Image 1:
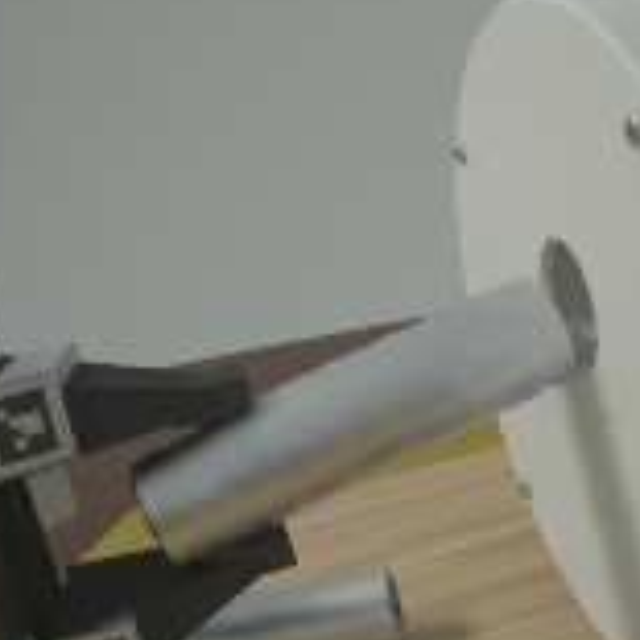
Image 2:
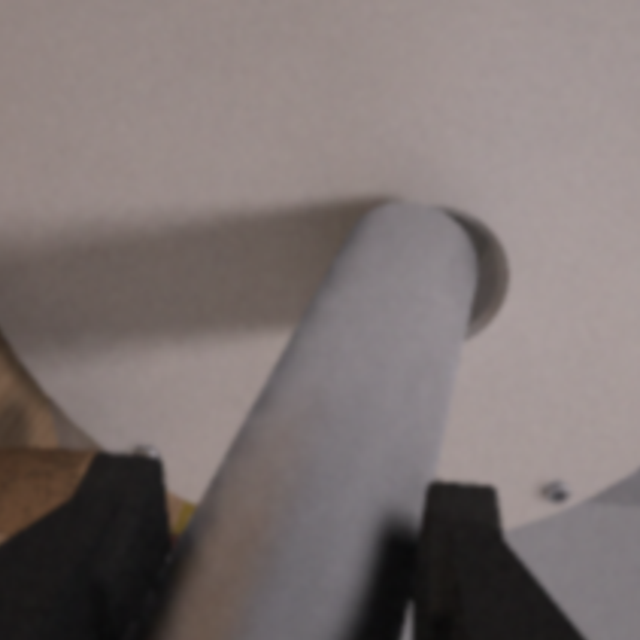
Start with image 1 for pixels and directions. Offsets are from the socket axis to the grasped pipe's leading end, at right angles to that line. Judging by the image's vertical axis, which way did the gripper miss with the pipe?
Down
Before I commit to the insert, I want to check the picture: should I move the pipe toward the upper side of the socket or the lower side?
Move it toward the upper side in the picture.
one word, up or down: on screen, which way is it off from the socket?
down
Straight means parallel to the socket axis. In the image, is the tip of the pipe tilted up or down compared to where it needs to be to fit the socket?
up
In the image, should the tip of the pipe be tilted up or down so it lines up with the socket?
down
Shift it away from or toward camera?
Toward
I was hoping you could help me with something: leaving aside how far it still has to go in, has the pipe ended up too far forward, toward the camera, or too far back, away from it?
back
